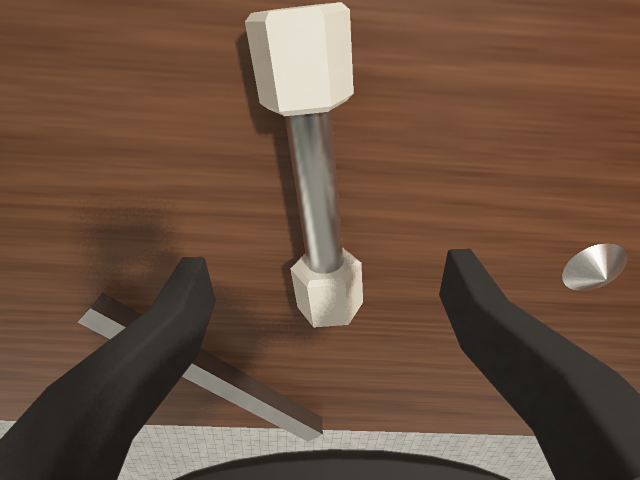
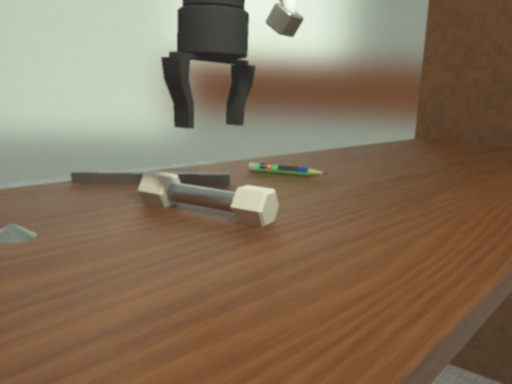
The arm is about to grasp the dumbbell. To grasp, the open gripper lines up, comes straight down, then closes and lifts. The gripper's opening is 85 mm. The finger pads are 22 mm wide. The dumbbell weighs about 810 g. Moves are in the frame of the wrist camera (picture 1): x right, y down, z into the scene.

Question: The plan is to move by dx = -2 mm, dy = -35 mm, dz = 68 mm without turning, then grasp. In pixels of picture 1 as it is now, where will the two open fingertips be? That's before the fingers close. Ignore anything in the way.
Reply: [244, 203] and [397, 198]

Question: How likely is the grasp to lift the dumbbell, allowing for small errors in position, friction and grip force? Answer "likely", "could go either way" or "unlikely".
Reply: unlikely
